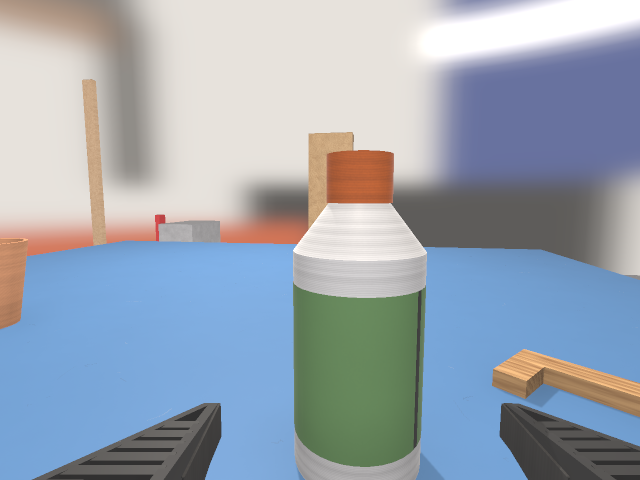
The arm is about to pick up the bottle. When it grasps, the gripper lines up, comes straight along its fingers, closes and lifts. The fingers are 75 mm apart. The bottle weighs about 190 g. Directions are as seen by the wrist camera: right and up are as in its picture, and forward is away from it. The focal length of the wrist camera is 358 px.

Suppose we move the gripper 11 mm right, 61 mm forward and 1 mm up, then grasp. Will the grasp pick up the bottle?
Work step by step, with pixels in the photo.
Open fingertips: [284, 346] and [454, 346]
Their height above the table: 50 mm
Way in: clear.
The fingers overlap it by 28 mm from their tips.
Width at the pads: 55 mm
Once gripped, the pads press on it head-on.
Weight: about 190 g
Center of mass: [357, 334]
The pads can hold that.
Answer: Yes.
